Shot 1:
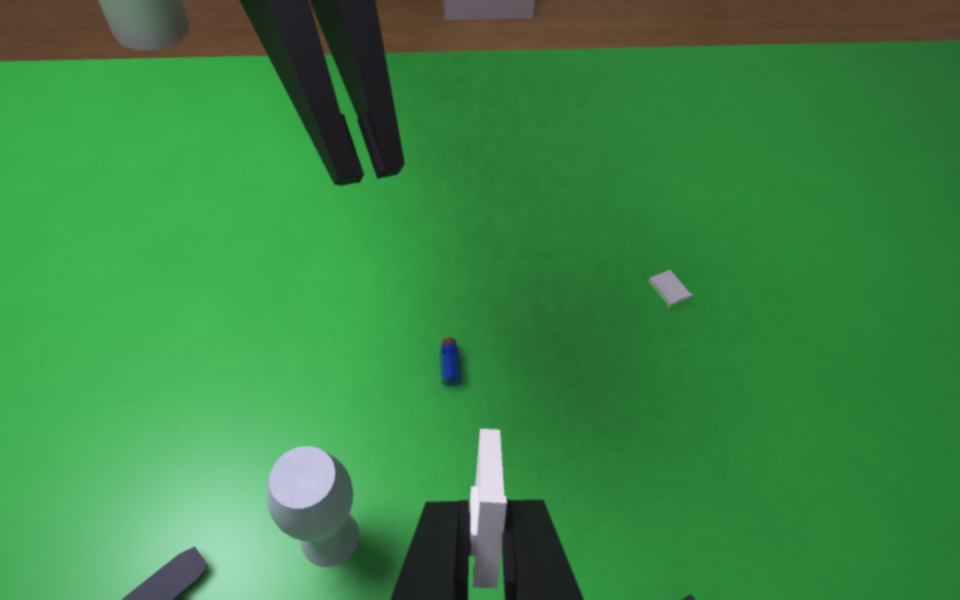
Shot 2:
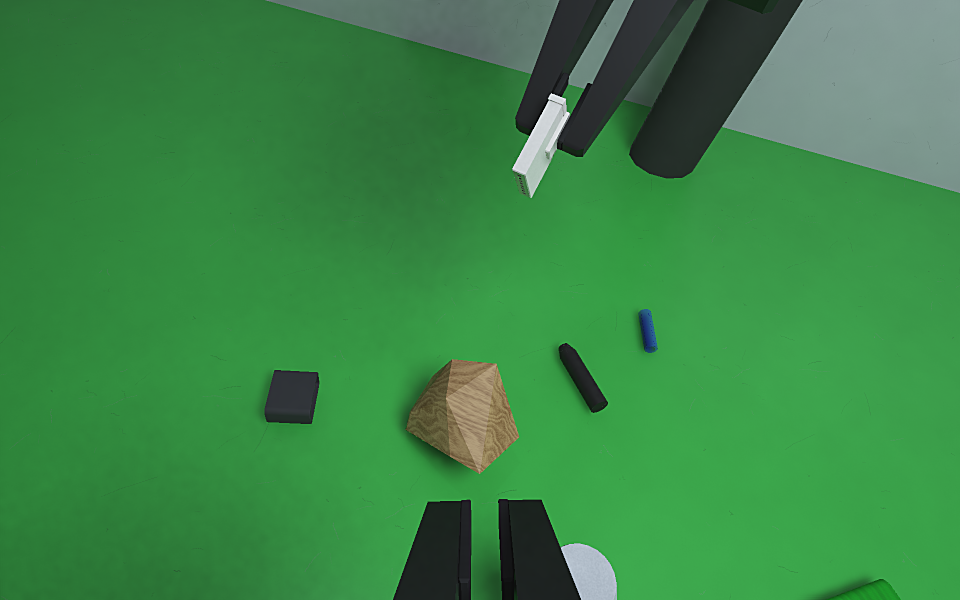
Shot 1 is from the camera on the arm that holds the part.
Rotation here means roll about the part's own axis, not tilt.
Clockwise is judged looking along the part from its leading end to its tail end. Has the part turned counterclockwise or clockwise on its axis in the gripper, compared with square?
Counterclockwise
